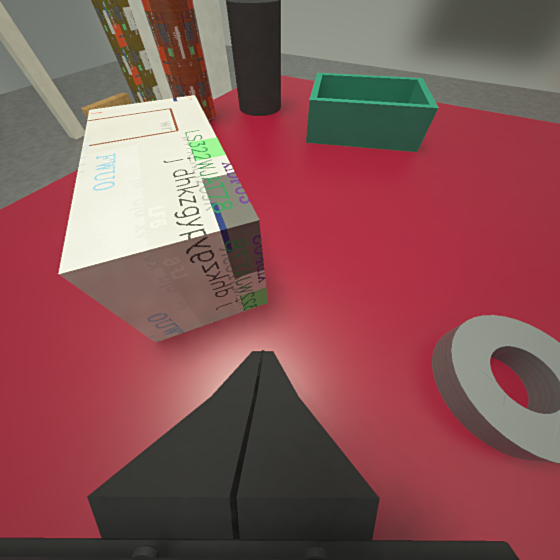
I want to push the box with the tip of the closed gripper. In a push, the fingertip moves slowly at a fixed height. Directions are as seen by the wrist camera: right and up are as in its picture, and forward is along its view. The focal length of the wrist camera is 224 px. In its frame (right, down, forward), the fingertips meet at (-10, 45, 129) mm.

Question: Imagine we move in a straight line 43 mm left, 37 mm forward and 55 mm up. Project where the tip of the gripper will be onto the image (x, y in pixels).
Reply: (209, 266)

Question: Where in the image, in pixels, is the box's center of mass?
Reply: (177, 204)

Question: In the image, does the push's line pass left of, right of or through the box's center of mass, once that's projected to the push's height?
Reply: Through it

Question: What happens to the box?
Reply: It slides along with almost no turn.
